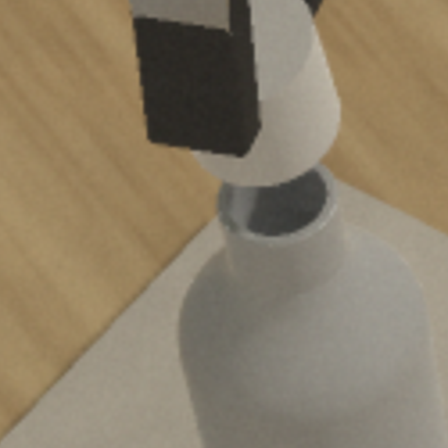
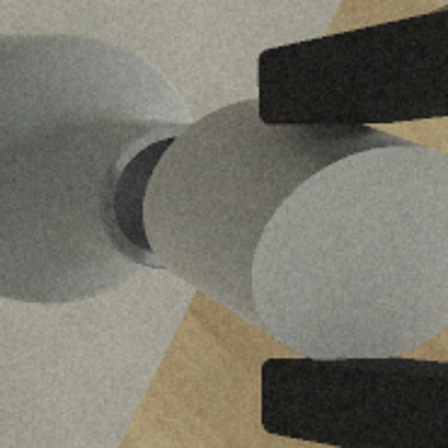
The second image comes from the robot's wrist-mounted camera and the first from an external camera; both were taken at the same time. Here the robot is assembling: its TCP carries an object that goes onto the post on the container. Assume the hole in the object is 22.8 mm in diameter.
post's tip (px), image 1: [276, 197]
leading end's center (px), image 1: [263, 120]
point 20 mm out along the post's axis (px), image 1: [261, 120]
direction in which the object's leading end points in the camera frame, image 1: [0.09, 0.42, 0.90]
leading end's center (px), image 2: [247, 195]
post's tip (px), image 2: [175, 197]
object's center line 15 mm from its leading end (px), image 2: [319, 231]
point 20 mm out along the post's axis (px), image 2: [264, 215]
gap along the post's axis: 17 mm
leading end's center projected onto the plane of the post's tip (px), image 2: [172, 181]
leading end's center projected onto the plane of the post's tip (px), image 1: [276, 186]
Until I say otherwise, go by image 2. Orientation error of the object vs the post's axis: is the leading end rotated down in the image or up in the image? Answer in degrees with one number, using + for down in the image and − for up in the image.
-9.9
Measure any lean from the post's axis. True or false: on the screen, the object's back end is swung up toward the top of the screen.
False
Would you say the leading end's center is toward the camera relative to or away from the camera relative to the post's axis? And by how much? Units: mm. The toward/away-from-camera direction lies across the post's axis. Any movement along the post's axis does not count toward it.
toward, 1 mm
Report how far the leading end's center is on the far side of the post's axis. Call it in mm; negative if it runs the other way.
-1
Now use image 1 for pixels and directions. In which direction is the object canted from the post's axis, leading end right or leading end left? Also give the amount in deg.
right, 5.1°
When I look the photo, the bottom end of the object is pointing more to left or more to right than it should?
right
